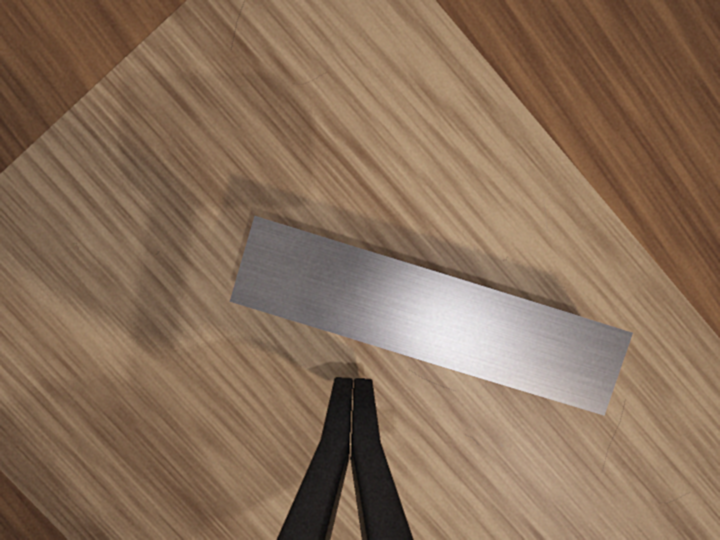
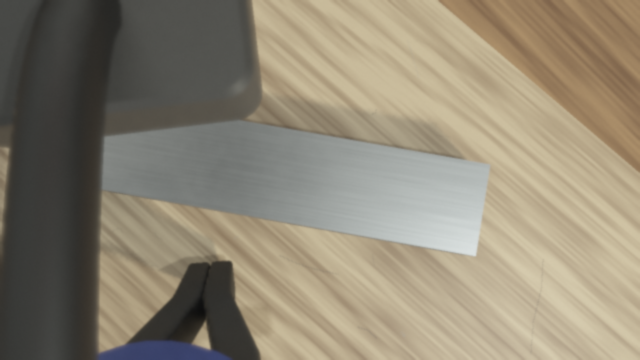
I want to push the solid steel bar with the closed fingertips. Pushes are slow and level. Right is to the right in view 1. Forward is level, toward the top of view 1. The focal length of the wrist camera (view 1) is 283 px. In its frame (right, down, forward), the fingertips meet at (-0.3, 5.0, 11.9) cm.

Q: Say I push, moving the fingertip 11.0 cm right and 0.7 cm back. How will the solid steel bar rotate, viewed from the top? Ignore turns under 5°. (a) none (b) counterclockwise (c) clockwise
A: a
